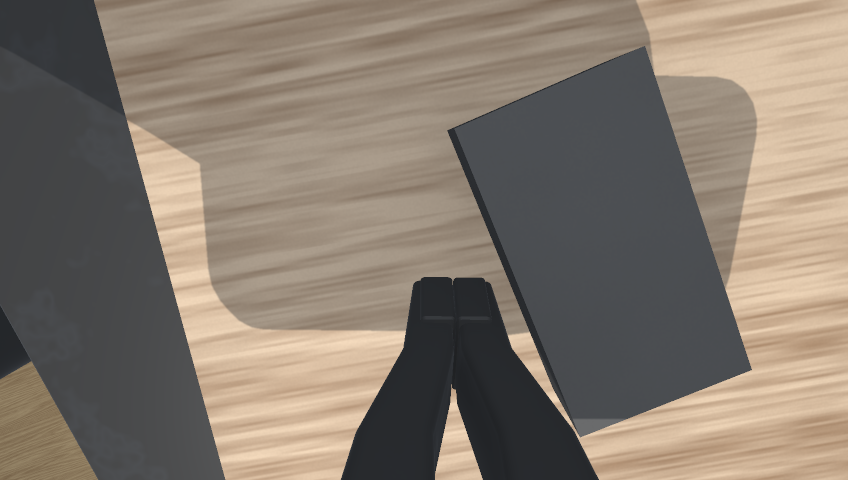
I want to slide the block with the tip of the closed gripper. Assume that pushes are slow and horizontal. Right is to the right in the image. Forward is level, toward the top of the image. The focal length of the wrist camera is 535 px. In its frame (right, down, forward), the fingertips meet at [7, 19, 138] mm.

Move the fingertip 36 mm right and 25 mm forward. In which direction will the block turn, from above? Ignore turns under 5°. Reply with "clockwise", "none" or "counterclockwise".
clockwise

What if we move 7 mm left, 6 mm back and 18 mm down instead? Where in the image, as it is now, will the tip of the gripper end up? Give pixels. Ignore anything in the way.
[420, 314]

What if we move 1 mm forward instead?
[450, 310]

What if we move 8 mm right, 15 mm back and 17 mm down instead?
[472, 343]
